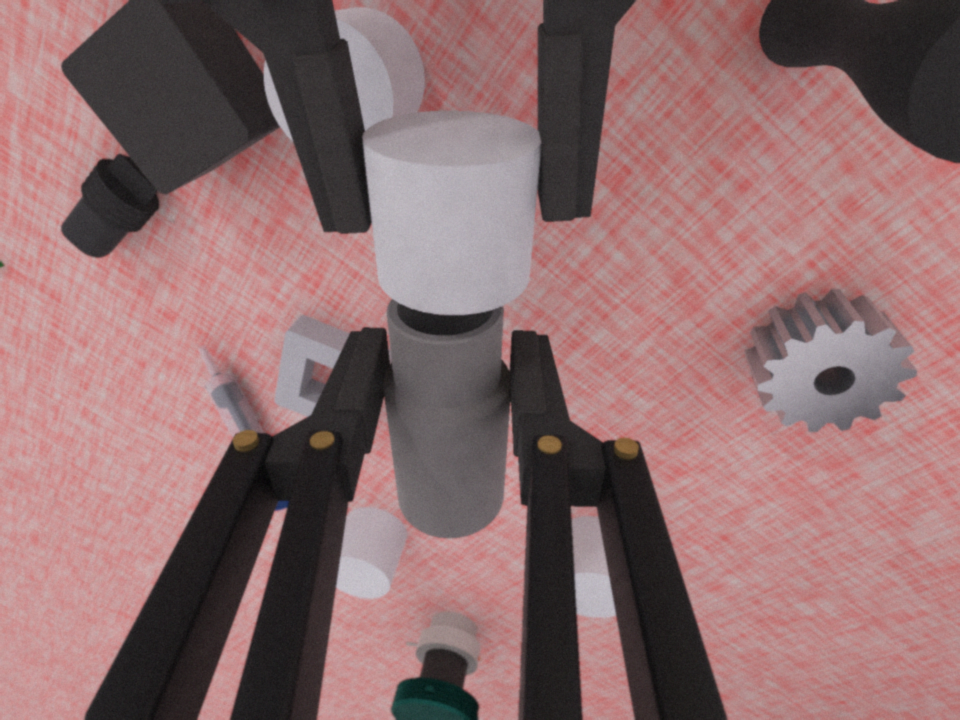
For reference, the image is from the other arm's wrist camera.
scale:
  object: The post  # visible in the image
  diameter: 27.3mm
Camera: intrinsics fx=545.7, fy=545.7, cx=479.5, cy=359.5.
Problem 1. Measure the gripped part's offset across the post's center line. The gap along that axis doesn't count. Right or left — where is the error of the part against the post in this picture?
Right
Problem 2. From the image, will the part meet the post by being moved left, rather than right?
Yes
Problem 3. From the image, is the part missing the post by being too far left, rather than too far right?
No
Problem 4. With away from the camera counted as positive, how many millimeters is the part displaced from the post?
1.3 mm
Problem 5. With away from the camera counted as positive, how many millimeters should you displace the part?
-1.3 mm
